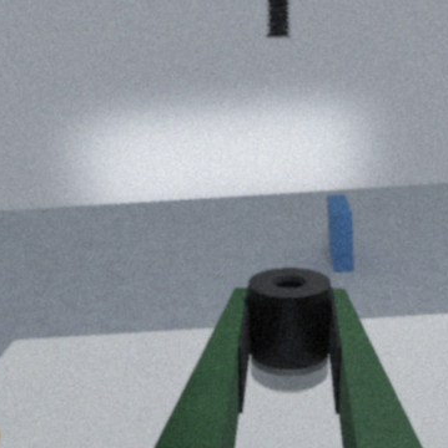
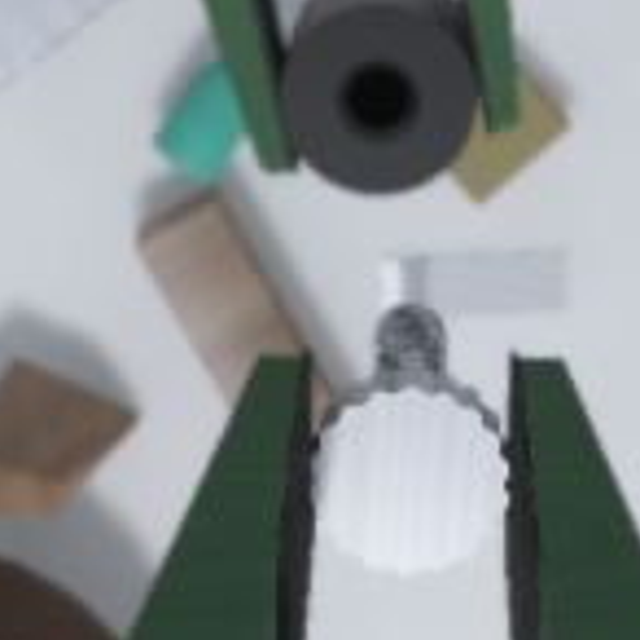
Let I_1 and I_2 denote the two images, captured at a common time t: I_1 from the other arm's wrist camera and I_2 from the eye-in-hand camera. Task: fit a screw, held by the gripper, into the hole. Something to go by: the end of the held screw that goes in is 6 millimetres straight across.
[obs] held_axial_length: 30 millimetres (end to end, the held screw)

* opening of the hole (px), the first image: [289, 281]
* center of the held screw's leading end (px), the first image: [278, 38]
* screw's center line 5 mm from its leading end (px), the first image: [278, 13]
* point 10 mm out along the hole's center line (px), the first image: [289, 242]
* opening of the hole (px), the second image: [378, 101]
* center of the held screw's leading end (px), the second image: [410, 334]
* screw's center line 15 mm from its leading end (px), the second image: [410, 403]
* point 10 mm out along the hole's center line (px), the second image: [376, 128]
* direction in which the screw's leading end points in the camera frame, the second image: [0.01, -0.40, 0.92]
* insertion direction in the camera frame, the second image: [0.01, -0.40, 0.92]
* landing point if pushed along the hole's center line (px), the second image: [413, 144]
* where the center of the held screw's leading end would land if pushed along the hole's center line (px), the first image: [279, 274]

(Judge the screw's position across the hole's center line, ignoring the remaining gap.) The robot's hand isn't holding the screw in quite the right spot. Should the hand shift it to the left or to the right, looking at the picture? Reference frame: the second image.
It should shift it to the left.

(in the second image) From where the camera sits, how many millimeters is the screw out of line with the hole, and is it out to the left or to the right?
4 mm, to the right

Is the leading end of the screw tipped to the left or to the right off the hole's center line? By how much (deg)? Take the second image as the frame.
0.0 degrees

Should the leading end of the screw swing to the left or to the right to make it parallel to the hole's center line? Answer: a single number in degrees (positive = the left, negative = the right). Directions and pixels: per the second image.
0.0

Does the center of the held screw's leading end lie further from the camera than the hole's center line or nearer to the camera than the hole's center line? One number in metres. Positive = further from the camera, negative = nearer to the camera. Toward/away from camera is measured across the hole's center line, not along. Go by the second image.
+0.004

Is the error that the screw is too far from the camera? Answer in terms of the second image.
Yes

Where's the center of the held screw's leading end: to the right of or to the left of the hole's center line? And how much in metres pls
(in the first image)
0.002 m left

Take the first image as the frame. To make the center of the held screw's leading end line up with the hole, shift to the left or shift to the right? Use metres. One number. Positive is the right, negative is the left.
+0.002
